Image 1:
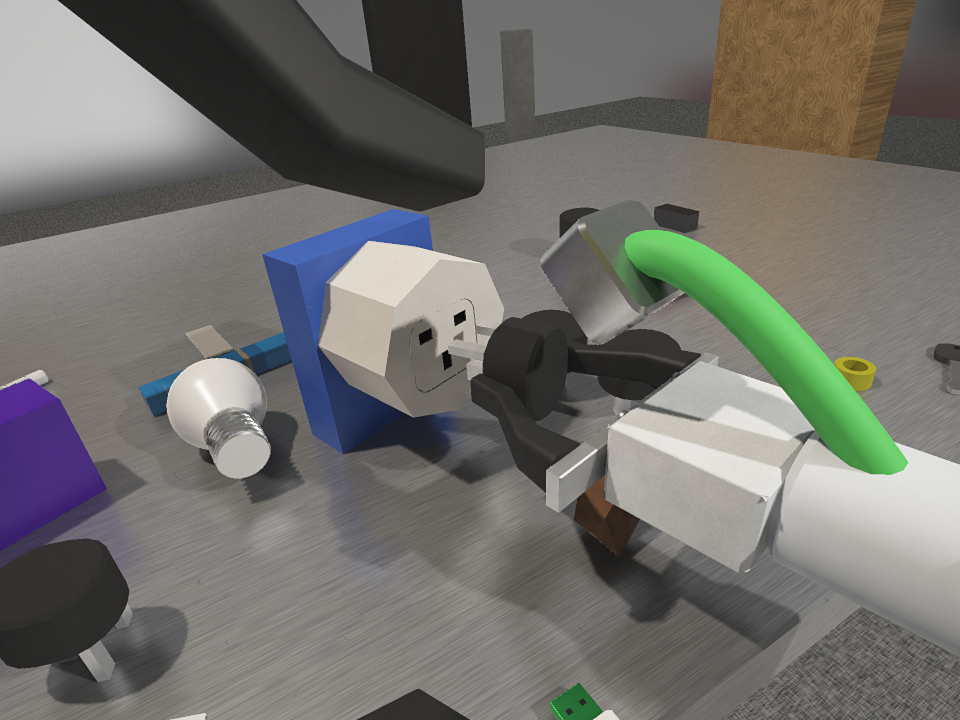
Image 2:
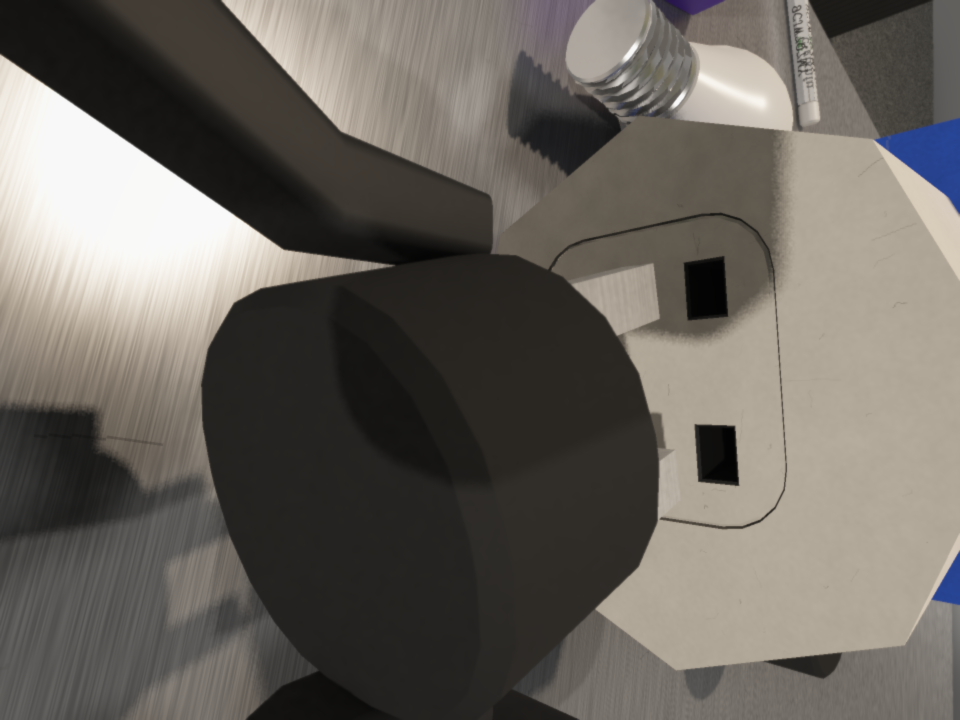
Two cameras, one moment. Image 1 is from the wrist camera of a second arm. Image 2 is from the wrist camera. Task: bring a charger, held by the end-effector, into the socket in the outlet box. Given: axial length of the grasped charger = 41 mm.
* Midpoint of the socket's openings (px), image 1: (445, 345)
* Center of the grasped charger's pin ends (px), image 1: (467, 355)
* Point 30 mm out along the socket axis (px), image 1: (494, 364)
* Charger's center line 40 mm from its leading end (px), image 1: (547, 373)
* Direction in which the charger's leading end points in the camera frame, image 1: [-0.84, -0.20, 0.51]
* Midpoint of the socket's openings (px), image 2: (646, 373)
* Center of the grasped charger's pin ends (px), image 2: (586, 382)
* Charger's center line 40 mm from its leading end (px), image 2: (323, 505)
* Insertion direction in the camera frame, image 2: [0.71, -0.05, 0.71]
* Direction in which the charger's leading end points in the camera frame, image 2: [0.67, -0.23, 0.70]
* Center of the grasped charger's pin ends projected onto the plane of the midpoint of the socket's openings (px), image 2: (641, 374)
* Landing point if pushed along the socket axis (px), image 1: (445, 347)
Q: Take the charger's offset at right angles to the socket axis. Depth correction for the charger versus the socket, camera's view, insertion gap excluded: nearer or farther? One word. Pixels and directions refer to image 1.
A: nearer
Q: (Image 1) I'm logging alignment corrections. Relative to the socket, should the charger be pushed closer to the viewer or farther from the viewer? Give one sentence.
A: It should be pushed closer to the viewer.
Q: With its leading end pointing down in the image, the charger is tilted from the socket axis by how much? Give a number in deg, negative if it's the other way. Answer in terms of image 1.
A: 7
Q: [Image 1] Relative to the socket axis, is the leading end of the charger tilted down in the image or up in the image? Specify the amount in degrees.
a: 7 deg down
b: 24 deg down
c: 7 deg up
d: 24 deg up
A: a
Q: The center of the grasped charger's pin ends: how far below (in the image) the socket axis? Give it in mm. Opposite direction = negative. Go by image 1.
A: 1
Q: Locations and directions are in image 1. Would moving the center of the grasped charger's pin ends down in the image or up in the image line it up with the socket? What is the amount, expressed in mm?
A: Up, 1 mm
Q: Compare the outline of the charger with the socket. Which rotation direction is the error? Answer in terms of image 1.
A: Clockwise
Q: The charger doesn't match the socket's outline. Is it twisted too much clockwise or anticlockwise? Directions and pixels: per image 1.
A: clockwise
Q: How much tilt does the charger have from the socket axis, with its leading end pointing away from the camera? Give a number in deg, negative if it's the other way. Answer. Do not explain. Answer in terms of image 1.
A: -8
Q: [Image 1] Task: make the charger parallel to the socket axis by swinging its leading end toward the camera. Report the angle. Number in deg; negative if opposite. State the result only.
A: -8
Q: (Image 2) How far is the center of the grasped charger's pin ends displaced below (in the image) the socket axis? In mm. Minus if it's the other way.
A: 0
